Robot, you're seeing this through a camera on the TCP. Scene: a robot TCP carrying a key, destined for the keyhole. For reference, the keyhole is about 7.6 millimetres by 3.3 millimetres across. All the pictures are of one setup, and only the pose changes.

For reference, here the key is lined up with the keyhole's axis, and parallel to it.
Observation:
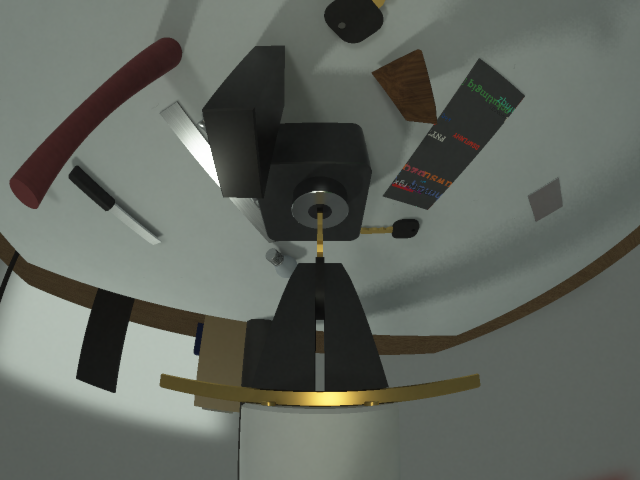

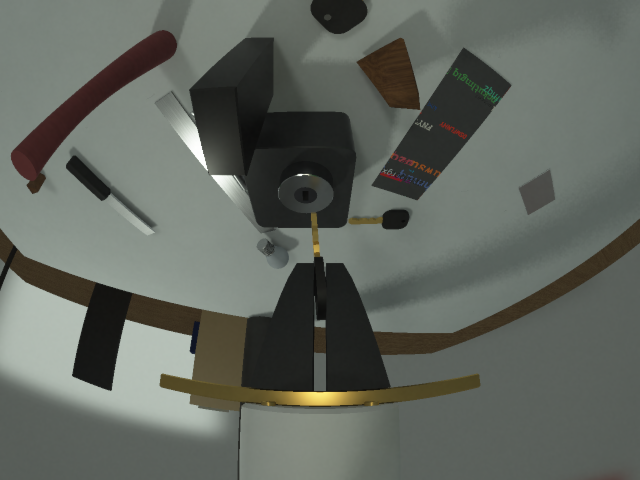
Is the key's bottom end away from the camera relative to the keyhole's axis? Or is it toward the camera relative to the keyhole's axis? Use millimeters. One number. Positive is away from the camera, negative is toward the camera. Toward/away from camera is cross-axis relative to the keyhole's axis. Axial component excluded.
+4.0
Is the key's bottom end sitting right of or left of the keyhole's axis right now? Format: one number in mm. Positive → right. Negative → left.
+4.7
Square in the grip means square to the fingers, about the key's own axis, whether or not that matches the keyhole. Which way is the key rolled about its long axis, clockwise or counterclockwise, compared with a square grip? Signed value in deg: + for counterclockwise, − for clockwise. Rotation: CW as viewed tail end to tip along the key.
-1.7

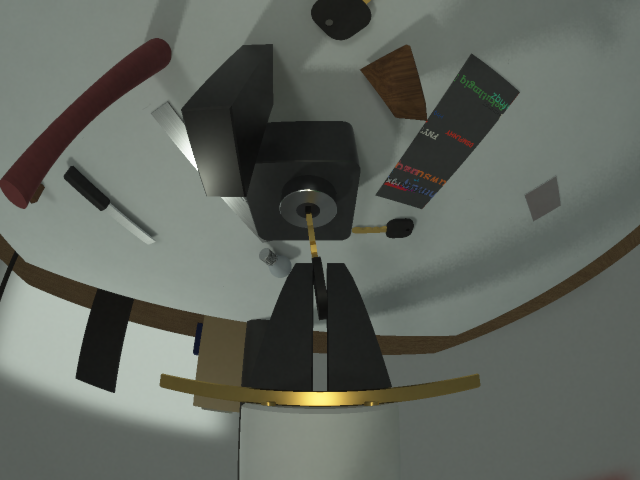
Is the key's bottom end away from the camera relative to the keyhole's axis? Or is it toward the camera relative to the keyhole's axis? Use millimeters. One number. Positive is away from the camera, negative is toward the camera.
+1.9
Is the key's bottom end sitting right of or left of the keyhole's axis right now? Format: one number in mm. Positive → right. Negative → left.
+0.2

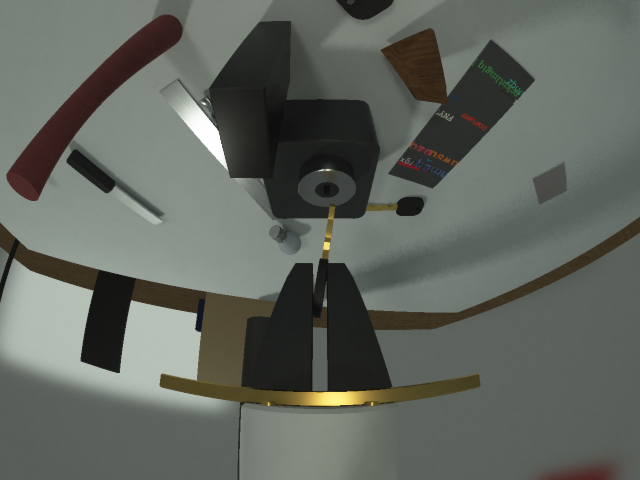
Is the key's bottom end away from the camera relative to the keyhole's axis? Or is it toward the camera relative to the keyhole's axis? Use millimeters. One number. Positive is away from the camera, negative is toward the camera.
+1.6
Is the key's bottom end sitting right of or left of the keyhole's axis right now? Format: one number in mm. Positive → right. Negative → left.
+2.9

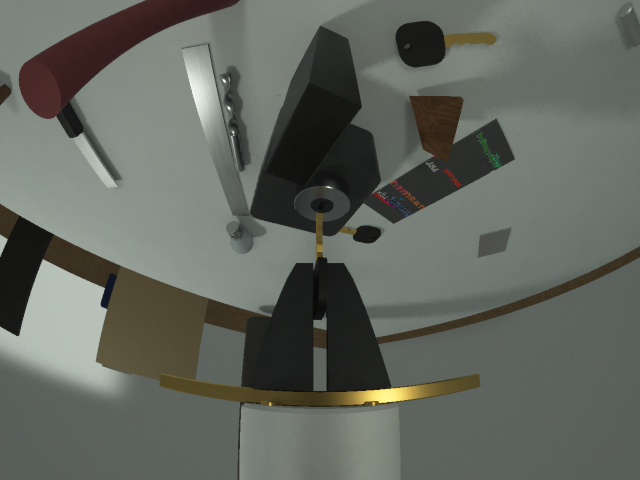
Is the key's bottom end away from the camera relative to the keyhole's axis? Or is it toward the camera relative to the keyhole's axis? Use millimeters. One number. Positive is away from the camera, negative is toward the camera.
-0.5
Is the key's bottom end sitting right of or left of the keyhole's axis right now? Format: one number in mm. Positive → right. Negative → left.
-1.3

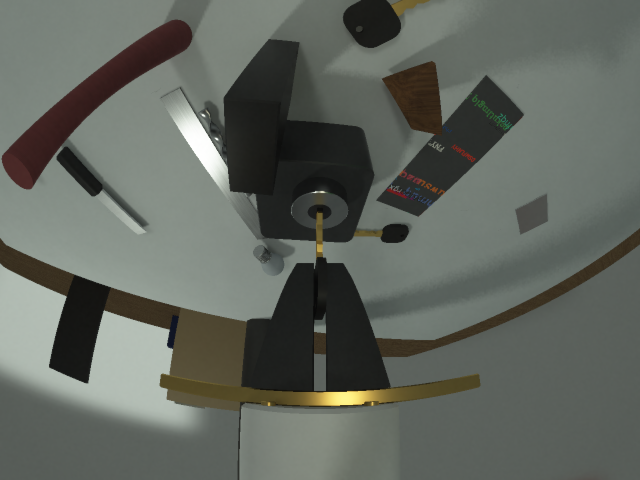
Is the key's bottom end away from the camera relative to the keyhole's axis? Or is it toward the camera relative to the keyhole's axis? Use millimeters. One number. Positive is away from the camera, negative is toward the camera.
0.0
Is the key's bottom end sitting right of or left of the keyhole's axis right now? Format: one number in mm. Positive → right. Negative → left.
-0.1

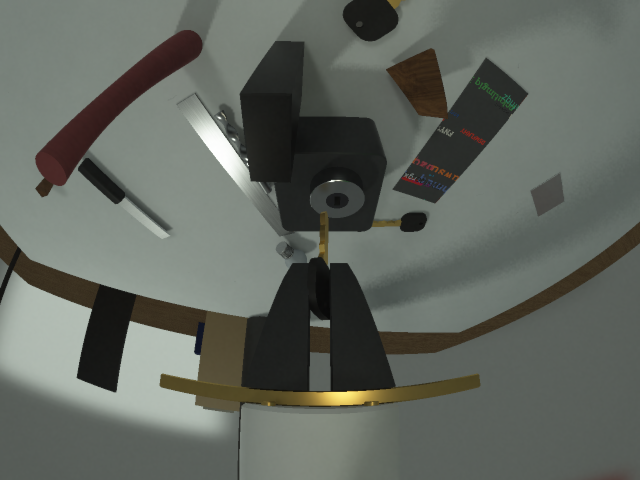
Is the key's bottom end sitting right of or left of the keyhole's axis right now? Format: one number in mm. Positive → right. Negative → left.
-7.4
